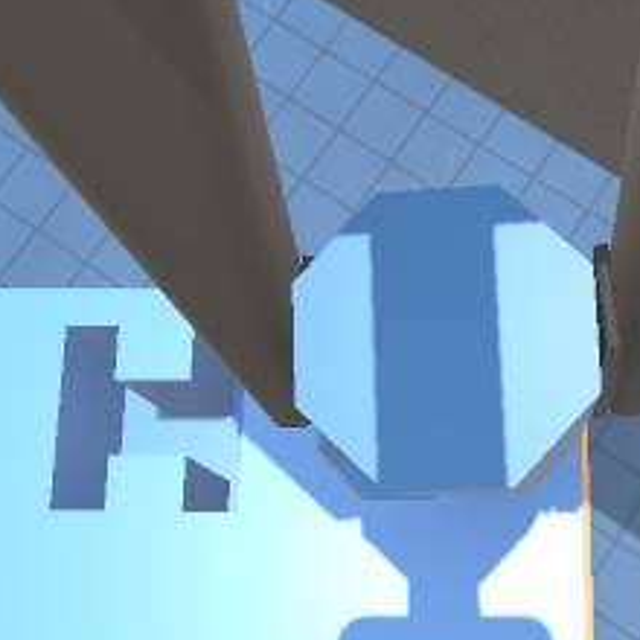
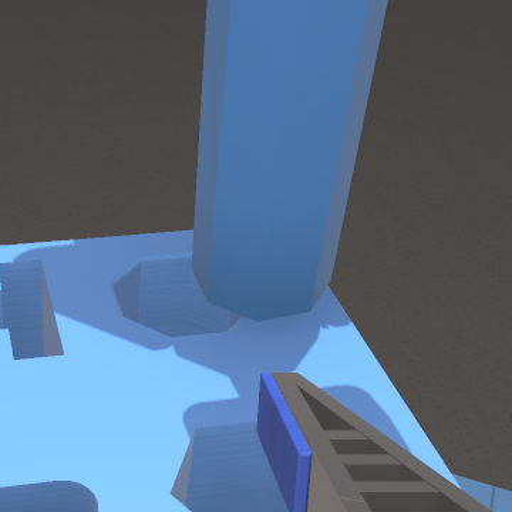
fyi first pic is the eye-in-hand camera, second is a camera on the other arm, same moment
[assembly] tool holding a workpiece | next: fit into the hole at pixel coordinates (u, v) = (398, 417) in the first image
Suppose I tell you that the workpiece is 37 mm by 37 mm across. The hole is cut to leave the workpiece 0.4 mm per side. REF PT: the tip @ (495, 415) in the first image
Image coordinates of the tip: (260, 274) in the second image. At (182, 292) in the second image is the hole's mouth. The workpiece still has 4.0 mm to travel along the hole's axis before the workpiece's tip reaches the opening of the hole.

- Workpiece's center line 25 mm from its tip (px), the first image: (490, 407)
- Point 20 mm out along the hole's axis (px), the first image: (393, 402)
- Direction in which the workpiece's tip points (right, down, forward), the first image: [0.12, 0.15, 0.98]
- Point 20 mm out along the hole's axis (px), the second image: (187, 233)
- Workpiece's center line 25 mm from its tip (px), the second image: (269, 204)
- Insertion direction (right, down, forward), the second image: [-0.02, 0.78, 0.63]
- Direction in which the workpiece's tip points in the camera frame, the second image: [0.03, 0.70, 0.71]
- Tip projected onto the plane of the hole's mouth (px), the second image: (258, 285)
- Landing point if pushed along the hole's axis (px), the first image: (495, 418)

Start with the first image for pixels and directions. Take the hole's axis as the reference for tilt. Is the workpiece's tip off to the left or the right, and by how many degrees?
The right, 4.1°

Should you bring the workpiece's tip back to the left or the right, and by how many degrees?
The left, 4.1°

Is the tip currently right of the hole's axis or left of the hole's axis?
Right

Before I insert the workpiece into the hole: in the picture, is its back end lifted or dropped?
Dropped

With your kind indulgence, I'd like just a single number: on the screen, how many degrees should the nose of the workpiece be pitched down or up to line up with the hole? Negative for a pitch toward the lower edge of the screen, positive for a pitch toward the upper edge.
-5.7°
